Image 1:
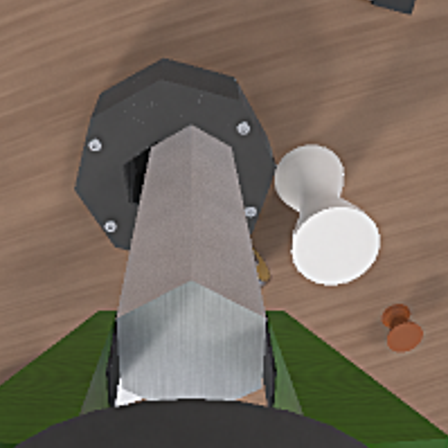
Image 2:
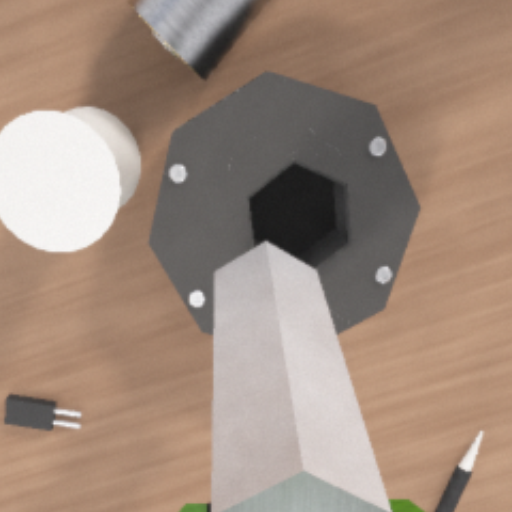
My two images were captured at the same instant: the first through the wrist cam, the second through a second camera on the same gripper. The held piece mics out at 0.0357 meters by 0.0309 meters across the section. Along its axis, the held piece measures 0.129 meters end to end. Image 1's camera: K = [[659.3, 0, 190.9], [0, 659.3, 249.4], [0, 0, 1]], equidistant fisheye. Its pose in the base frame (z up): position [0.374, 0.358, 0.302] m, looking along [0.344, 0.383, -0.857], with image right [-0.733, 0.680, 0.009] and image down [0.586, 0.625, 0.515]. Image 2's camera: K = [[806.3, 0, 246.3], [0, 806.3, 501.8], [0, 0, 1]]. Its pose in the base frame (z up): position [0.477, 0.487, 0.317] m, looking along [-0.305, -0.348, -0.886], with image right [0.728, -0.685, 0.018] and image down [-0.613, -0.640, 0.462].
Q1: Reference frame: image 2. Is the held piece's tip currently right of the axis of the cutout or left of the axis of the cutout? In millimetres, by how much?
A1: left, 12.2 mm
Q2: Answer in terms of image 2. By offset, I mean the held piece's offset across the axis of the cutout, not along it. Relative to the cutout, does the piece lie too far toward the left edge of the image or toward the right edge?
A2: It lies too far toward the left edge.
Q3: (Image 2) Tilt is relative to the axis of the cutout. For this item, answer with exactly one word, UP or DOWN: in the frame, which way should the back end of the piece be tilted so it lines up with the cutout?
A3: UP
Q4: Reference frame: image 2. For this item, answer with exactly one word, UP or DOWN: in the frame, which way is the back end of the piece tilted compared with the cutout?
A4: DOWN
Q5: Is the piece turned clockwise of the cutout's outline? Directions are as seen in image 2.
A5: Yes.
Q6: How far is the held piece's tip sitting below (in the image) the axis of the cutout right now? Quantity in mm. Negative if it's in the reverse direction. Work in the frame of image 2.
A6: 18.6
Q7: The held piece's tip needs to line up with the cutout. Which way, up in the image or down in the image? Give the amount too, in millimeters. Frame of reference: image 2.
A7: up, 18.6 mm
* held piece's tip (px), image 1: (191, 169)
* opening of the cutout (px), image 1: (162, 180)
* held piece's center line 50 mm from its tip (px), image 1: (191, 216)
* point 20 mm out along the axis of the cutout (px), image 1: (161, 200)
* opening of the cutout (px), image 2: (299, 221)
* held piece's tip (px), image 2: (265, 299)
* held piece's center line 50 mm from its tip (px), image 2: (274, 367)
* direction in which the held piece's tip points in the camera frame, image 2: [-0.03, -0.56, 0.83]
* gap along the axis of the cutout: 29.5 mm
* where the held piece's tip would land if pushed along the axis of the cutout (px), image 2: (262, 278)
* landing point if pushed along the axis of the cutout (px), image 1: (190, 141)
